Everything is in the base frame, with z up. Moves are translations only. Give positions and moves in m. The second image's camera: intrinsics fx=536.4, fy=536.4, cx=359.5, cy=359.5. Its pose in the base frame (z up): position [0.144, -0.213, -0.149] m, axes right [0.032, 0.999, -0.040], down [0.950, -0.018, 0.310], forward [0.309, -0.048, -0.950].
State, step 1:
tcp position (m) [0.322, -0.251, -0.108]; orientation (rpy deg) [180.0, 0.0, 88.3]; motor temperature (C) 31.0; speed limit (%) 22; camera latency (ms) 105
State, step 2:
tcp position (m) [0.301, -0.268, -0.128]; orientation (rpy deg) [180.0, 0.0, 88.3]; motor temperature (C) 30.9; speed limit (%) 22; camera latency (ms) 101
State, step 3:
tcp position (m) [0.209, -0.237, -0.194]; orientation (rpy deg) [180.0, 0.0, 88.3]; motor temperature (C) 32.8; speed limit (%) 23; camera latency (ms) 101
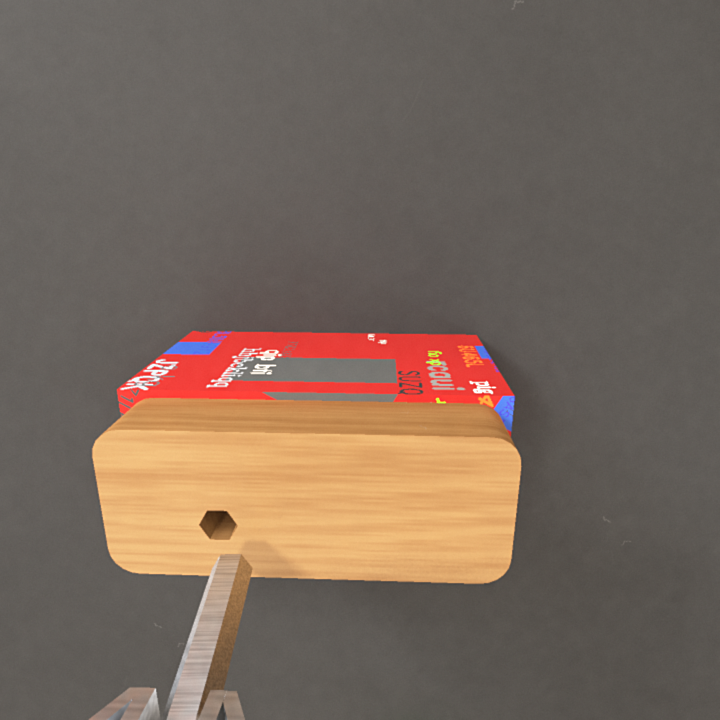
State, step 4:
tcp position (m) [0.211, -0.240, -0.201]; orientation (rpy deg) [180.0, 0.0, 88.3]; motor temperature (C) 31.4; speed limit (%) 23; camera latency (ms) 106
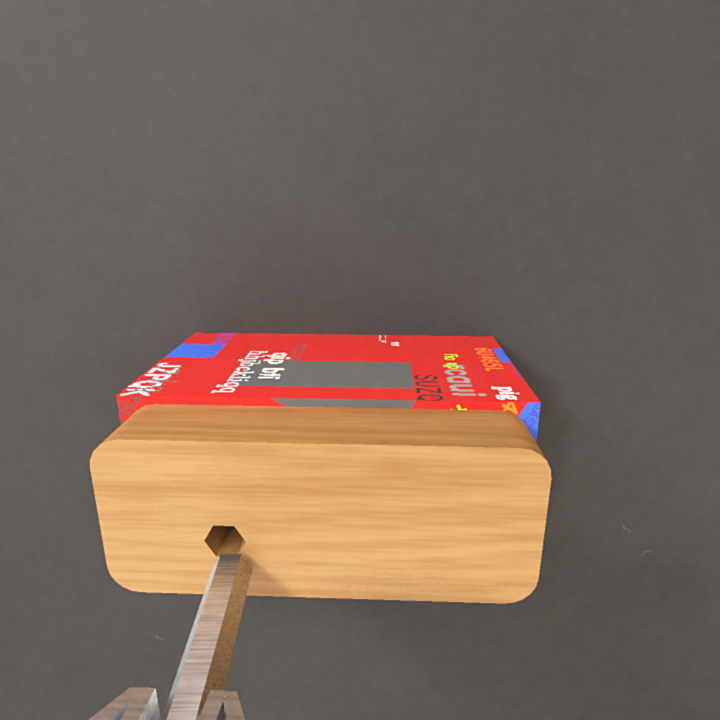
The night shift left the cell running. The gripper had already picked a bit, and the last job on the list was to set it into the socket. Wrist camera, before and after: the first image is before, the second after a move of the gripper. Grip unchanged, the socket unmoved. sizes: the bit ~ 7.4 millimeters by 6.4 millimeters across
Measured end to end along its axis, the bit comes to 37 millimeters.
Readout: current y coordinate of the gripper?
-0.240
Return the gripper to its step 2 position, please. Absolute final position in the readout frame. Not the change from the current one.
[0.301, -0.268, -0.128]
